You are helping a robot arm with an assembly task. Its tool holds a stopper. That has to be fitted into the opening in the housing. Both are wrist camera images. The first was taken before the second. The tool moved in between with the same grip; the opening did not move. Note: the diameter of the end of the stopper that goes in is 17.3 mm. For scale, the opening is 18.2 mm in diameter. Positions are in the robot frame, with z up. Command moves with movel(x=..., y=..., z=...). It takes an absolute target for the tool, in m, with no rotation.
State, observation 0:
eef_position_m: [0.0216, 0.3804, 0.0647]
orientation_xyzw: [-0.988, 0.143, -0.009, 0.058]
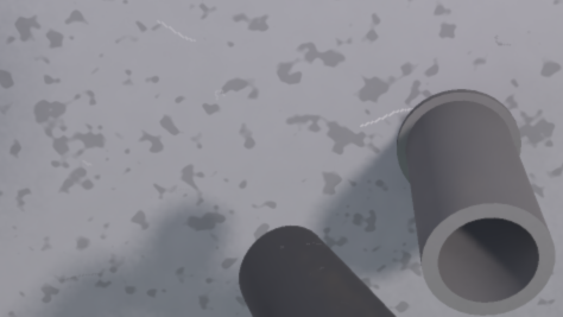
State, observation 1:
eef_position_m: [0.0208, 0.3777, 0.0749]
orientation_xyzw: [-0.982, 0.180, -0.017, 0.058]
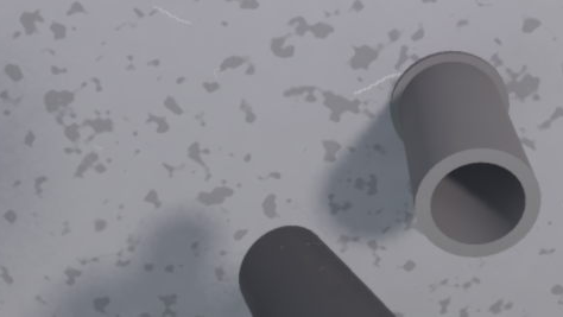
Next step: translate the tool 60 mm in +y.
movel(x=0.0208, y=0.4377, z=0.0749)
